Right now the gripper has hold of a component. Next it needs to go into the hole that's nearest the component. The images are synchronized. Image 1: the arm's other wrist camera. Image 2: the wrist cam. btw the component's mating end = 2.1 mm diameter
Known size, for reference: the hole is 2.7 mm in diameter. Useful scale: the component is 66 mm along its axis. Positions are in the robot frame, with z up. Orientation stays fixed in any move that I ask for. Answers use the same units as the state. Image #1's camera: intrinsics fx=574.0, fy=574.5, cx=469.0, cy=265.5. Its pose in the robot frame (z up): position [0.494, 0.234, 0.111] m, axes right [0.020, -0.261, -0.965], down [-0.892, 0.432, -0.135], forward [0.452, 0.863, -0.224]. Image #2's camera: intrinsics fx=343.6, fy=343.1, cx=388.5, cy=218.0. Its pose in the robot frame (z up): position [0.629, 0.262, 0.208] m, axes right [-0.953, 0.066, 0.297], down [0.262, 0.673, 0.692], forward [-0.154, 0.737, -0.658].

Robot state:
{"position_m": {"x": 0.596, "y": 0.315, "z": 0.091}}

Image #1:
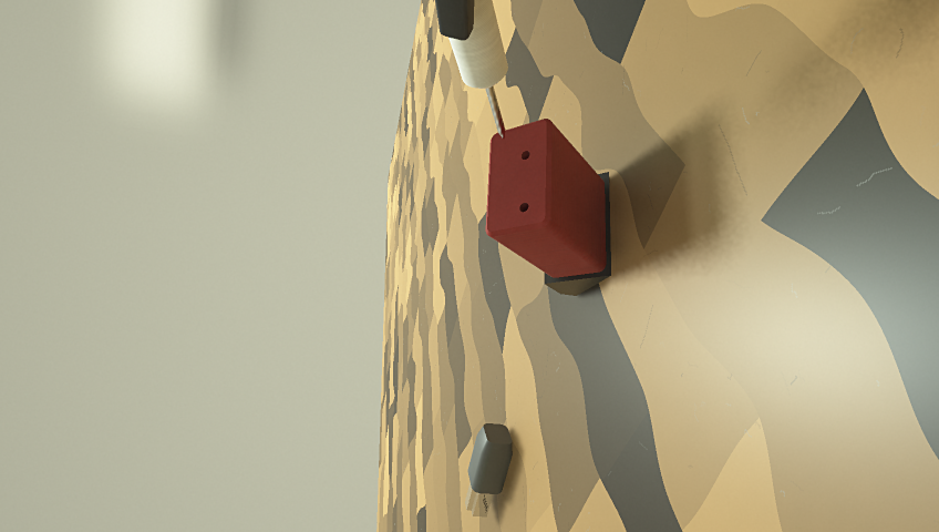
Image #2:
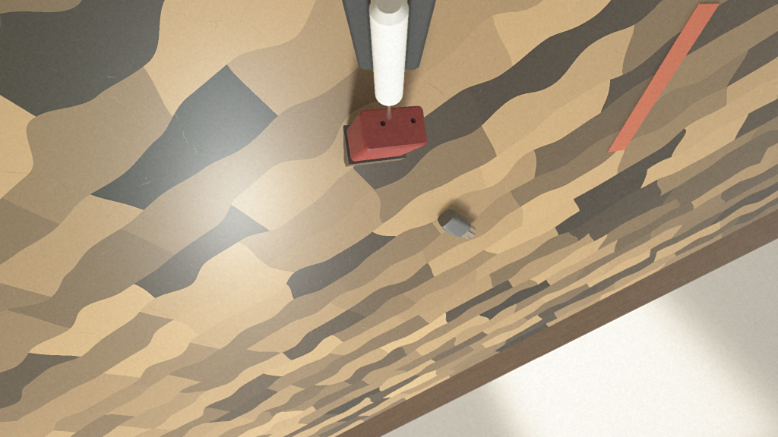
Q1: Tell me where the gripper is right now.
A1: {"x": 0.596, "y": 0.315, "z": 0.091}
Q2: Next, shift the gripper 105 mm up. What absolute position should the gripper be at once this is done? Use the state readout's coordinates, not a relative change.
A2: {"x": 0.596, "y": 0.315, "z": 0.196}
